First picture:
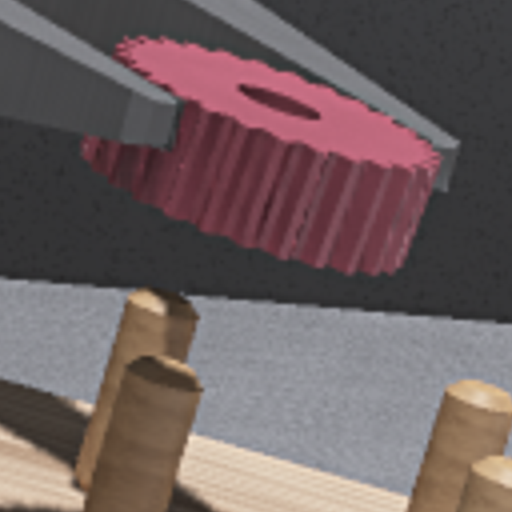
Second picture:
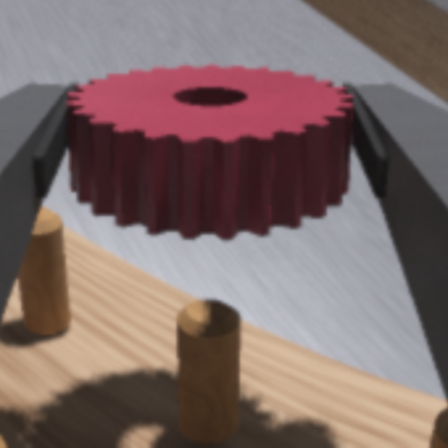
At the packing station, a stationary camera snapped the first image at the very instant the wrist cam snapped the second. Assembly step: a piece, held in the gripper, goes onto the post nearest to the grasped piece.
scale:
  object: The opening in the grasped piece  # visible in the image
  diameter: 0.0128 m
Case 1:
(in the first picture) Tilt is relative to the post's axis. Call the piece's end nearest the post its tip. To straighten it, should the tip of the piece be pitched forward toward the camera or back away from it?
The tip should be pitched forward toward the camera.
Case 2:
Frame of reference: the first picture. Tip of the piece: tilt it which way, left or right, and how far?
3° to the right
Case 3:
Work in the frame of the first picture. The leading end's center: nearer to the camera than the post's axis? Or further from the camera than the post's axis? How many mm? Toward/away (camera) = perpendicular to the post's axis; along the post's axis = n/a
nearer, 3.5 mm
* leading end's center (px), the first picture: [241, 205]
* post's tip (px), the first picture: [168, 364]
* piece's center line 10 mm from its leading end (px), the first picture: [265, 140]
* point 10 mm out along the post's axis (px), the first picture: [188, 299]
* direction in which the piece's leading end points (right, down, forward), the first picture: [-0.32, 0.91, 0.26]
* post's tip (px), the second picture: [208, 310]
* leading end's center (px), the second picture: [209, 180]
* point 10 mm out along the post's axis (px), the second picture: [208, 267]
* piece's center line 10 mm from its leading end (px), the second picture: [209, 128]
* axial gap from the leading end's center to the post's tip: 25.9 mm
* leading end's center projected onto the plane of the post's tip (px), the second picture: [209, 296]
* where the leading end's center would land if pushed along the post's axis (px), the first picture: [188, 375]
